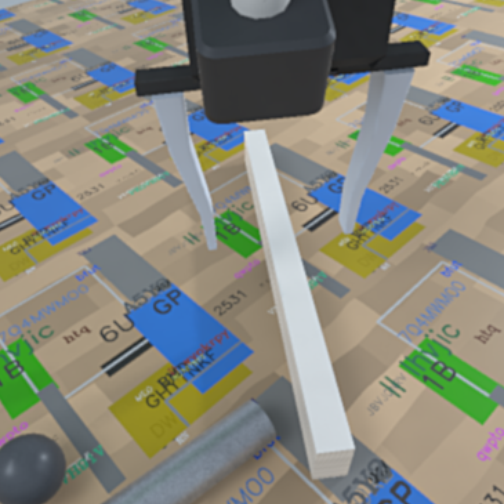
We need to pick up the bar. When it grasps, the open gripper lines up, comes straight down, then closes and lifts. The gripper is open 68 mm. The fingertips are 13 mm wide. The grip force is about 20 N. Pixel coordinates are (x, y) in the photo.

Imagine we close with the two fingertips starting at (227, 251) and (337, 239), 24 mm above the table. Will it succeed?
Yes.
